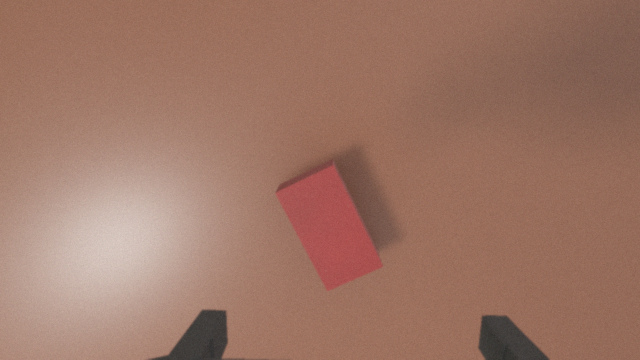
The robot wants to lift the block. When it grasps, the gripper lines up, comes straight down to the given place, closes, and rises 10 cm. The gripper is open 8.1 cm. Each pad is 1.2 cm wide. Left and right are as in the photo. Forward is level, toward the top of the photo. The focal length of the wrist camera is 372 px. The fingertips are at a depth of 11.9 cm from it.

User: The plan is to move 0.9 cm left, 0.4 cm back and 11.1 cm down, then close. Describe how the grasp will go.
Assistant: It's held firmly, and lifts cleanly.

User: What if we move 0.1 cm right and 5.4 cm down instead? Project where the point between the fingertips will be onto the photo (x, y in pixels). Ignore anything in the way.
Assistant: (346, 257)

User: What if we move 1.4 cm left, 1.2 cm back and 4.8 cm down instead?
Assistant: (314, 288)
